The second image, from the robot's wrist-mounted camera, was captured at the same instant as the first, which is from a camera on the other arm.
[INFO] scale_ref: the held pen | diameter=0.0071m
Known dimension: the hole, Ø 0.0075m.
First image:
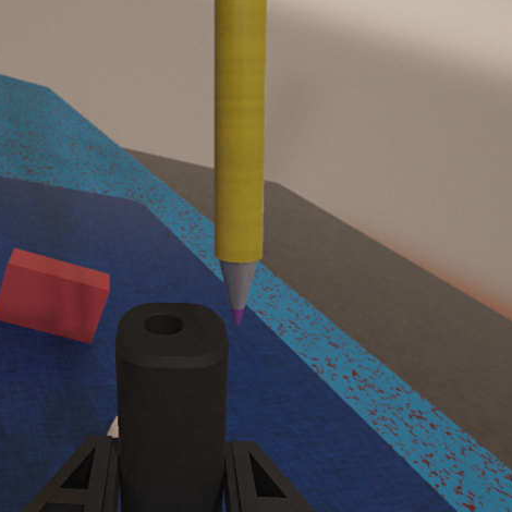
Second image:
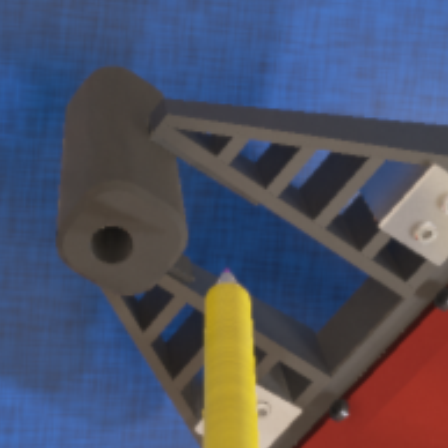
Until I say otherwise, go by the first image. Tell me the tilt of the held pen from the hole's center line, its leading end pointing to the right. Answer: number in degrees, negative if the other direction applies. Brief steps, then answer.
Leading end at (237, 323)
30 mm back along its center line: (239, 126)
If it were straight, that would be at (245, 128)
The difference has a component of 4.9 px to the left
At about 7.33 px/mm, that's 4.9 / 7.33 = 0.7 mm
Its tail end leans asin(0.7 / 30) = 1° that way, so its leading end points to the right
=> 1

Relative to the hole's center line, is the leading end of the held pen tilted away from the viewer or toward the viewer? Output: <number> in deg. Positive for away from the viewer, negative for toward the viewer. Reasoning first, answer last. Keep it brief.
If it were straight, the held pen would be seen about 59° from end-on
It's seen about 65° from end-on
Its tail end leans 65 - 59 = 6° away from the viewer, so its leading end points toward the viewer
=> -6

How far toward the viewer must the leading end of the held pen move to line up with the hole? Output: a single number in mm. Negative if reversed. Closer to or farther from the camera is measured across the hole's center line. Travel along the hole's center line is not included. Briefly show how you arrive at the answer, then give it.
The first image: leading end at (237, 323), hole at (163, 323)
The second image: leading end at (226, 270), hole at (111, 245)
Let g be the gap along the axis, d the offset away from the first image's camera, and s the offset to the right in the first image
s ≈ 12.4 mm
In the first image it looks 0.1 mm out along the axis: 0.86 g + 0.51 d - 0.04 s = 0.1
In the second image it looks 4.6 mm out along the axis: 0.49 g - 0.56 d - 0.67 s = 4.6
Solving: g = 9.5 mm, d = -14.8 mm
=> -14.8
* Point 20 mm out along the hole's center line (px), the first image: (163, 223)
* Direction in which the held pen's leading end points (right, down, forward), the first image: [0.03, 0.98, 0.19]
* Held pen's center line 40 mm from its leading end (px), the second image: (230, 408)
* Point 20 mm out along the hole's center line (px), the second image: (112, 306)
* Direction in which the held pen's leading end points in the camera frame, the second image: [0.09, -0.33, 0.94]
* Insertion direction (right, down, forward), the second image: [0.00, -0.37, 0.93]
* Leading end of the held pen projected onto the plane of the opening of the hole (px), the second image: (221, 242)
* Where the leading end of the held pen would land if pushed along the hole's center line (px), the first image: (235, 376)
